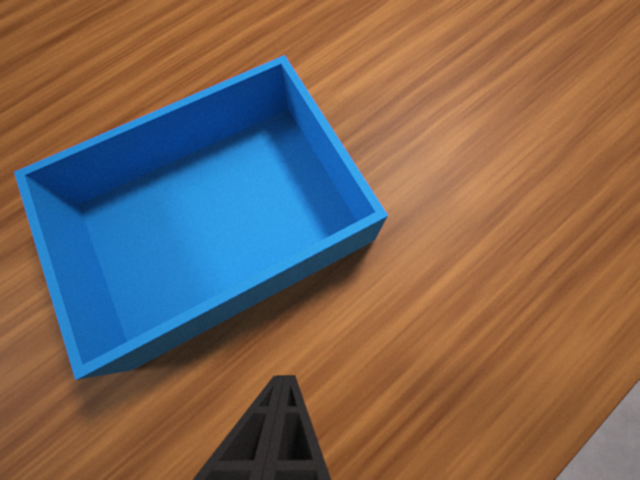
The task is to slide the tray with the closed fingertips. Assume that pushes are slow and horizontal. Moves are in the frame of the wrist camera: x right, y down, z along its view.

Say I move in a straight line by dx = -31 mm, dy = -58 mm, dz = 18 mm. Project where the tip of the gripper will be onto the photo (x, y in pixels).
[220, 245]

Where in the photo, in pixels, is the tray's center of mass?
[213, 213]

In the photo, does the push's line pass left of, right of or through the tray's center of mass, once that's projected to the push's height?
Through it

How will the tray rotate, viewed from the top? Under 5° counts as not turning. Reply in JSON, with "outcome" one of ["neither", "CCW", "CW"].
{"outcome": "neither"}
